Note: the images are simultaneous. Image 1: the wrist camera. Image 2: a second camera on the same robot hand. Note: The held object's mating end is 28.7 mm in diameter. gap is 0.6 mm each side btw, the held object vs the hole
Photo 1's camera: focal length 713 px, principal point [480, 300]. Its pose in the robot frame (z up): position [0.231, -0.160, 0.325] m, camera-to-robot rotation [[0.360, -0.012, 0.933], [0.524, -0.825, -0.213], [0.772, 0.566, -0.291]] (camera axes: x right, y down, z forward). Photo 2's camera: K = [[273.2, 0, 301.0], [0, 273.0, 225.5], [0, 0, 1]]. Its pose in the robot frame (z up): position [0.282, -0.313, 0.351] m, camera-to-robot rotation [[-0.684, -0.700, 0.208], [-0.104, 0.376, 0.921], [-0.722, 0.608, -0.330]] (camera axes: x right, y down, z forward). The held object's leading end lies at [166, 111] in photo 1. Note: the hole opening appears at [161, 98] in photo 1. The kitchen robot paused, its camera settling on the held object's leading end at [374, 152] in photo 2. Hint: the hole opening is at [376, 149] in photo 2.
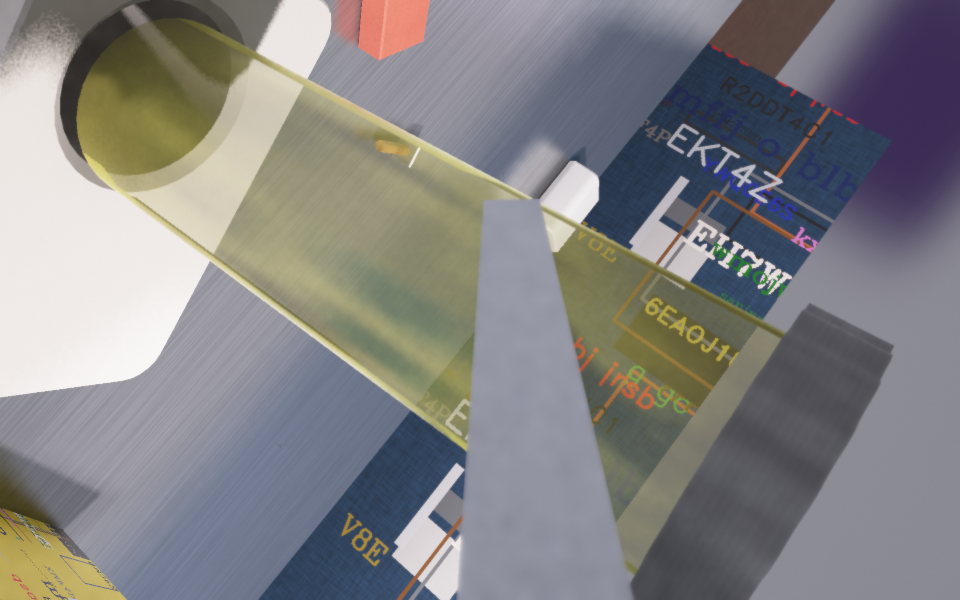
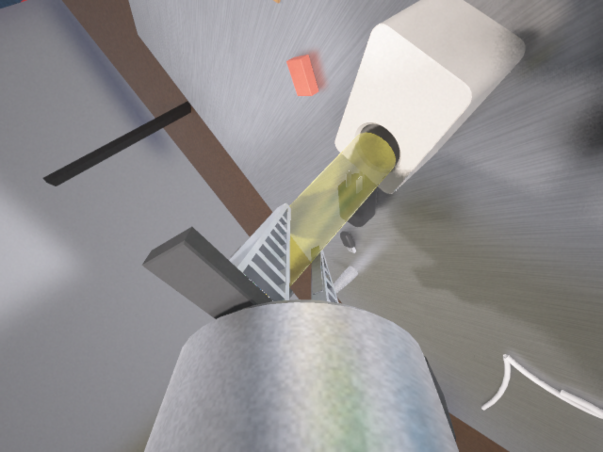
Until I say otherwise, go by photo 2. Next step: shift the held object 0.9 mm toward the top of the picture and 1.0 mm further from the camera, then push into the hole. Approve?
No. Swing the held object's tail end 7° toward the top of the picture and 4° nearer to the camera, pivoting on its leading end. Then make that move, and push it straight in.
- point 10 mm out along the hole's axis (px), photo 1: [203, 130]
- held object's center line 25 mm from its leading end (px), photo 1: [273, 178]
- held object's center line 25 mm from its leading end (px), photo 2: [349, 179]
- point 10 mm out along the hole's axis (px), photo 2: [365, 157]
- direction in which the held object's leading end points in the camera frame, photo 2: [0.65, -0.71, 0.26]
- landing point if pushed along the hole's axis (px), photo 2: [378, 149]
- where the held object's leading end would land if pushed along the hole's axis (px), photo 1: [154, 101]
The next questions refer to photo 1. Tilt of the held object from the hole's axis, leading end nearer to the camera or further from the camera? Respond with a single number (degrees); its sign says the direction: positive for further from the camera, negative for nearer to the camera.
7
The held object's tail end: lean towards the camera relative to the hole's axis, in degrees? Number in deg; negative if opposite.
7
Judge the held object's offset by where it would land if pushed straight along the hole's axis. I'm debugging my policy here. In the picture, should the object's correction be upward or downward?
Upward
